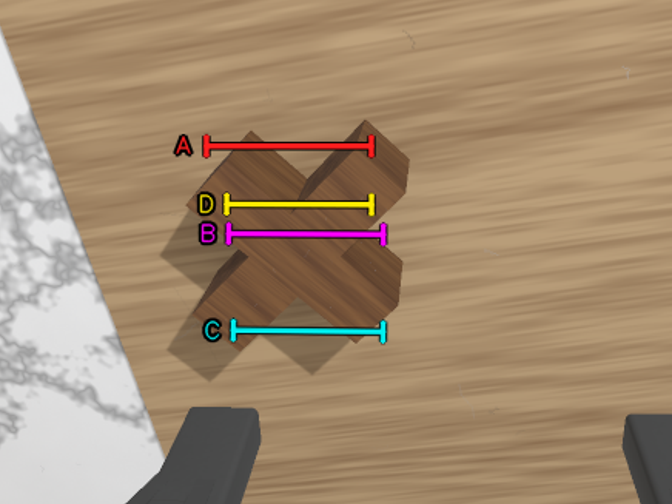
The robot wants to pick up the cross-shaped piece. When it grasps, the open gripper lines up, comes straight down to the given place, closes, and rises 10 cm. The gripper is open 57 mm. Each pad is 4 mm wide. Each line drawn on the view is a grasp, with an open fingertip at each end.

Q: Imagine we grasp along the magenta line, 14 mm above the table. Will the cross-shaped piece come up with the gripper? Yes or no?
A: Yes
